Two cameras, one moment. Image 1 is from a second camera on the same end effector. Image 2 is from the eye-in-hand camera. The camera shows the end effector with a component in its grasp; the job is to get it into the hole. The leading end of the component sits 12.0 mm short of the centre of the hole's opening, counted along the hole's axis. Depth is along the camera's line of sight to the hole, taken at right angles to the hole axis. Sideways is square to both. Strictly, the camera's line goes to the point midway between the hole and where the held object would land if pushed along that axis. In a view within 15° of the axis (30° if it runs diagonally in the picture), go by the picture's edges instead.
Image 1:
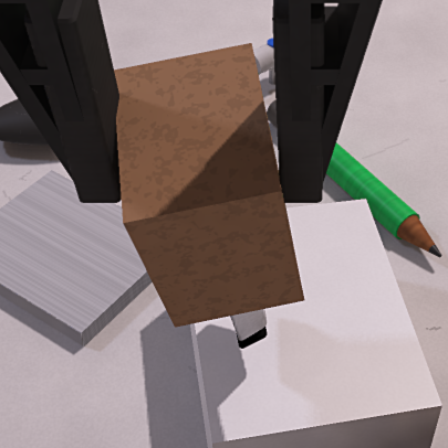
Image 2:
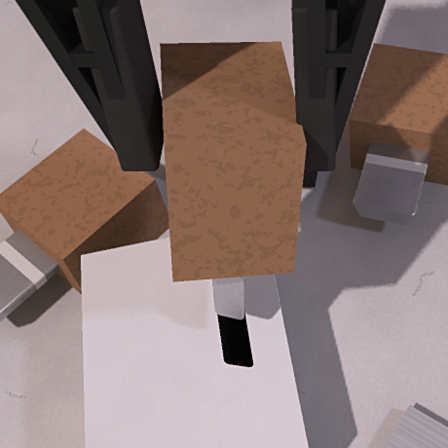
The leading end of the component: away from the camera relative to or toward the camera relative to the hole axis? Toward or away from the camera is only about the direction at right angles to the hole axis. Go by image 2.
Away

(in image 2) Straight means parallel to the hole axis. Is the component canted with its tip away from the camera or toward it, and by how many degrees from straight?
Tip toward the camera, 7°

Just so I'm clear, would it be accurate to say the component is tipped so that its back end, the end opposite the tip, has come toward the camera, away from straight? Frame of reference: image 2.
No

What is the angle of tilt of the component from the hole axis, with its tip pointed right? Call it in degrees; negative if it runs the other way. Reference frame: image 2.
-11

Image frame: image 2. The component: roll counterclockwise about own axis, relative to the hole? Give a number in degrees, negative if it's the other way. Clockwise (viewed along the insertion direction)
-2

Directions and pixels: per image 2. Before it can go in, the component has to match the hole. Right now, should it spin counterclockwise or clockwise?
counterclockwise
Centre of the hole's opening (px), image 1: (247, 313)
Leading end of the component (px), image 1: (248, 300)
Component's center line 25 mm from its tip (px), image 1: (229, 241)
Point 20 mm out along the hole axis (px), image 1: (247, 257)
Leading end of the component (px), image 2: (226, 289)
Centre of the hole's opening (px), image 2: (234, 333)
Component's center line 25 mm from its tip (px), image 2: (227, 219)
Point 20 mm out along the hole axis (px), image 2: (221, 296)
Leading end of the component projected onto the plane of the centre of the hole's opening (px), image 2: (233, 312)
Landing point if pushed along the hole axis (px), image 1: (248, 333)

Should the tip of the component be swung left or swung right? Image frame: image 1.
It should be swung left.

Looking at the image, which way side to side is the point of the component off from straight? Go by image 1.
Right
